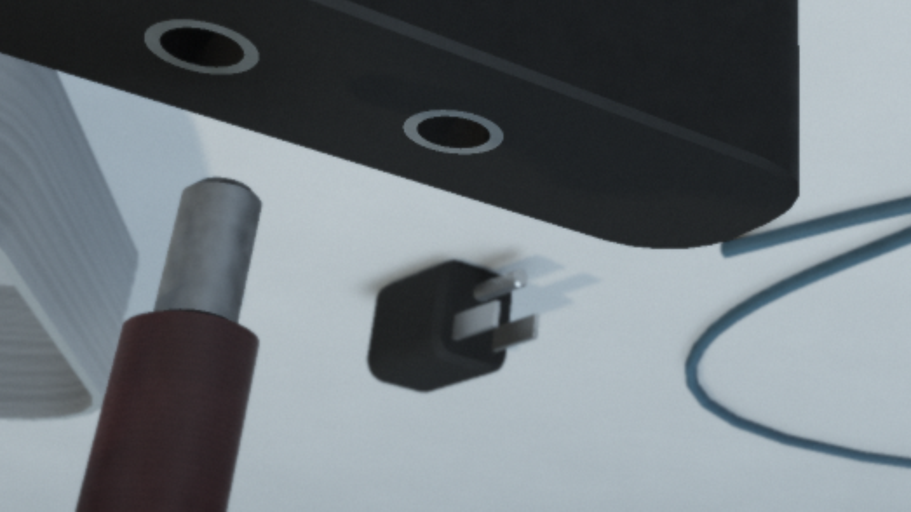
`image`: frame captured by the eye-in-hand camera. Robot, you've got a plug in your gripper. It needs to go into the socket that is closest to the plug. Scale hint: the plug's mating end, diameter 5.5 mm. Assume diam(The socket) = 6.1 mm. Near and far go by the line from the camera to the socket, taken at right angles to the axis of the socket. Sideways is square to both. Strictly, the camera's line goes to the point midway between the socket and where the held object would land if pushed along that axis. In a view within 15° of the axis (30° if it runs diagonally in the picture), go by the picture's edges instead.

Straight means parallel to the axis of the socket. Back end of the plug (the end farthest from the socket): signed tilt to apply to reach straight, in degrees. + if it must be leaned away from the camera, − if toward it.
4°
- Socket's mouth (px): (202, 47)
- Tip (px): (224, 189)
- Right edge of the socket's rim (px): (244, 55)
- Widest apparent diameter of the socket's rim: 86 px
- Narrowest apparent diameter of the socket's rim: 37 px
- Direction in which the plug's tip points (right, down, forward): [0.00, -0.83, 0.56]
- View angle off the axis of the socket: 63°
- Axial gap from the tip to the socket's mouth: 11 mm
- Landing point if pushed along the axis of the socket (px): (254, 54)
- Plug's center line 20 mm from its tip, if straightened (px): (160, 477)
